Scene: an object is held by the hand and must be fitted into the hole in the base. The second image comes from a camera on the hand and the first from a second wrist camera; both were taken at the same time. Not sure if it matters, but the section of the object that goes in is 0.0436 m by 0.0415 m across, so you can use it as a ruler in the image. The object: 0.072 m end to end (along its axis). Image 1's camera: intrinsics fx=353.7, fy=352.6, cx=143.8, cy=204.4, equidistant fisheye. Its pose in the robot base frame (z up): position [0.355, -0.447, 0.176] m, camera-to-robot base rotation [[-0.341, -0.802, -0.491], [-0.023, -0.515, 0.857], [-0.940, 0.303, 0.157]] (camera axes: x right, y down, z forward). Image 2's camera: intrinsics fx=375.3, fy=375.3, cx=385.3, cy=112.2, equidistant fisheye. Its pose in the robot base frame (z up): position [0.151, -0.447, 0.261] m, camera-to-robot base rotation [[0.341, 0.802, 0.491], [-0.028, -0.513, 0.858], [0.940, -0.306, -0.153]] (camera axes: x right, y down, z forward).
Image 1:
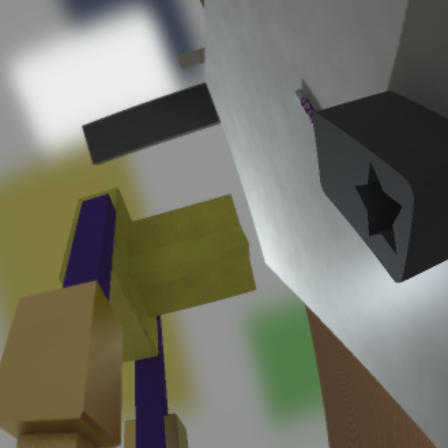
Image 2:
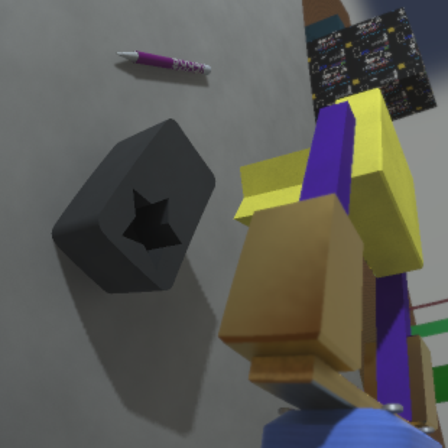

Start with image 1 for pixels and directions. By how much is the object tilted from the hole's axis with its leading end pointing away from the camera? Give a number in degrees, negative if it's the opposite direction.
2
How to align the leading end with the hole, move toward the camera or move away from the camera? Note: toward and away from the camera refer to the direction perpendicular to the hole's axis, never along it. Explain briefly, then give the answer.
Image 1: leading end at (242, 241), hole at (378, 209)
Image 2: leading end at (258, 209), hole at (152, 227)
Let g be the gap along the axis, d the offset away from image 1's camera, and s the offset downward in image 1
s ≈ -6.9 mm
In image 1 it looks 61.4 mm out along the axis: 0.89 g + 0.45 d + 0.01 s = 61.4
In image 2 it looks 4.2 mm across the axis (down is positive): -0.98 d - 0.19 s = 4.2
Solving: g = 70.6 mm, d = -2.9 mm
Final answer: away
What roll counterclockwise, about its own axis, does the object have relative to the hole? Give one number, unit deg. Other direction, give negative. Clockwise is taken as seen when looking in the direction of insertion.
0
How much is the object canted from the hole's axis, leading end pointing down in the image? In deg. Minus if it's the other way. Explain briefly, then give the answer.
Leading end at (242, 241)
50 mm back along its center line: (136, 270)
If it were straight, that would be at (138, 272)
The difference has a component of 3.0 px up in the image
At about 2.14 px/mm, that's 3.0 / 2.14 = 1.4 mm
Its back end leans asin(1.4 / 50) = 2° that way, so its leading end points down in the image
Final answer: 2
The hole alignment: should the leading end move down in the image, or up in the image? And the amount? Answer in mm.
down, 6.9 mm
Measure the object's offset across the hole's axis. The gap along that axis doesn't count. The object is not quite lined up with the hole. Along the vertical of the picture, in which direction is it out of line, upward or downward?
Upward
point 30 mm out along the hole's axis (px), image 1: (325, 228)
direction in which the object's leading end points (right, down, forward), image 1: [0.95, -0.27, -0.14]
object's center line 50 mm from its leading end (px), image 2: (354, 187)
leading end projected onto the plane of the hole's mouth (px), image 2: (162, 232)
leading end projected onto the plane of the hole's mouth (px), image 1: (376, 194)
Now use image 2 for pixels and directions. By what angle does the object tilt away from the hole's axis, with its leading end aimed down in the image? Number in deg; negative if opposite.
-2
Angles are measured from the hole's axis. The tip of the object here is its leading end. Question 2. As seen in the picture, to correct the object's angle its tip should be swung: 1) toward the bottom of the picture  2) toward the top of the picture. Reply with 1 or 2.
1
